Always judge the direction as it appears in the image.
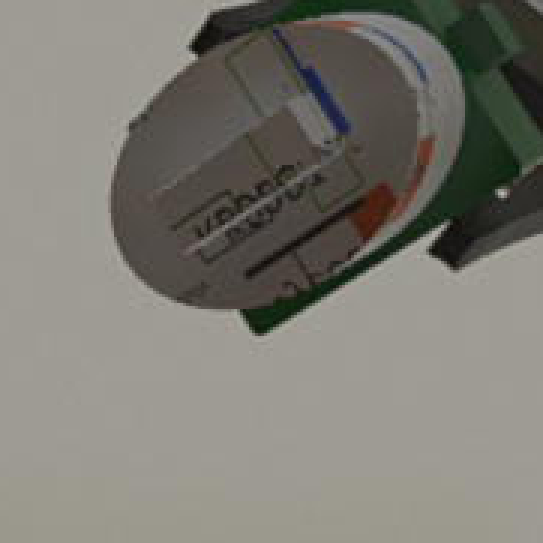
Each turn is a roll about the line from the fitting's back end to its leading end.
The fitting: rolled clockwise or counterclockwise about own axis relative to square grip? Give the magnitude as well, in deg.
18 deg clockwise
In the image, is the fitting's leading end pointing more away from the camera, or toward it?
Toward
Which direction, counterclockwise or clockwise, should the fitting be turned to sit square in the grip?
Counterclockwise
